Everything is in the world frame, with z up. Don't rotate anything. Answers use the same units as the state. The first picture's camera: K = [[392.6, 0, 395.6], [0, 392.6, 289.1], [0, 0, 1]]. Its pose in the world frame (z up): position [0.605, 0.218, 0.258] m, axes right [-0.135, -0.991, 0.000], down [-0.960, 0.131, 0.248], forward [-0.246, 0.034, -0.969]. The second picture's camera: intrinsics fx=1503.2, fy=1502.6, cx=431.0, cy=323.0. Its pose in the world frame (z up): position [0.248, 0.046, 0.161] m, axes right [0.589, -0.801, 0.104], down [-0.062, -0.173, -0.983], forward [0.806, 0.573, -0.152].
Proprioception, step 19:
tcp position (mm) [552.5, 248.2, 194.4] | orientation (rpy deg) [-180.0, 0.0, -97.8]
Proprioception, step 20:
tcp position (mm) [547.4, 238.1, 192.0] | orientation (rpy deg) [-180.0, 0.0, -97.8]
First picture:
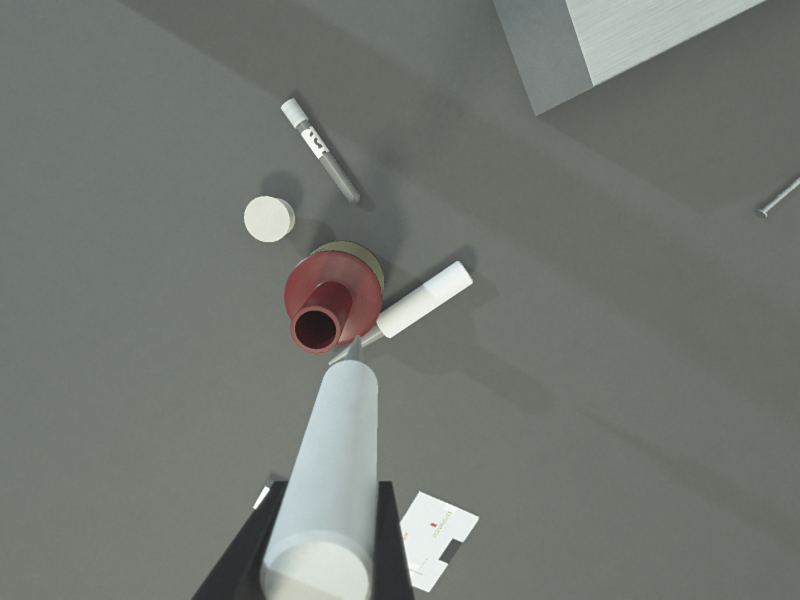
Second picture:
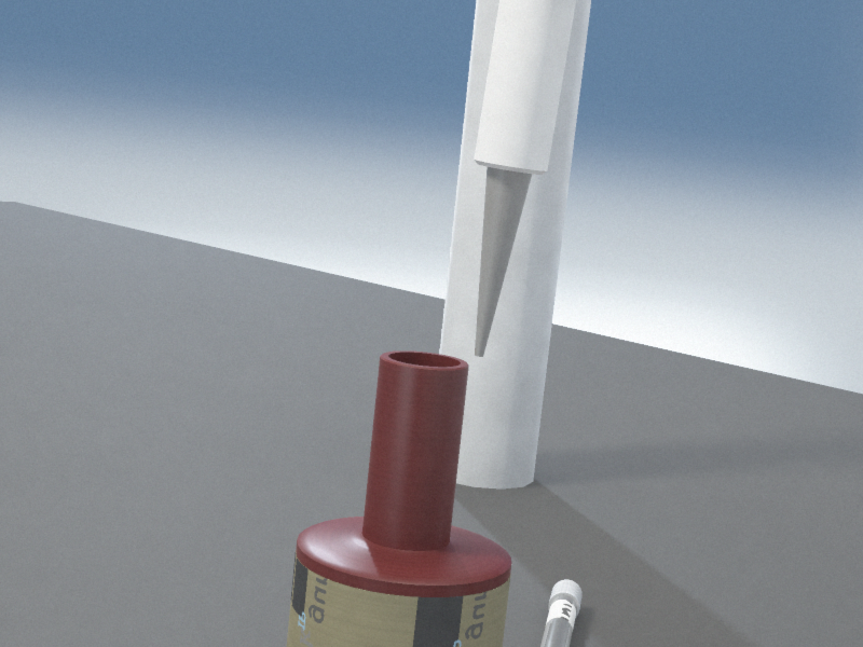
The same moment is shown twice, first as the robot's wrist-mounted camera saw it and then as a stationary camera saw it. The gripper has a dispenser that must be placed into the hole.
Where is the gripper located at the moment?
[547.4, 238.1, 192.0]

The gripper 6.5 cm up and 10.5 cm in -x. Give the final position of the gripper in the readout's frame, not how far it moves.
[442.4, 238.1, 257.0]

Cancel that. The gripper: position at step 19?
[552.5, 248.2, 194.4]

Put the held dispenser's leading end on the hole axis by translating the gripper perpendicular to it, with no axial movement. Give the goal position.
[551.6, 256.9, 192.0]

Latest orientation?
[-180.0, 0.0, -97.8]
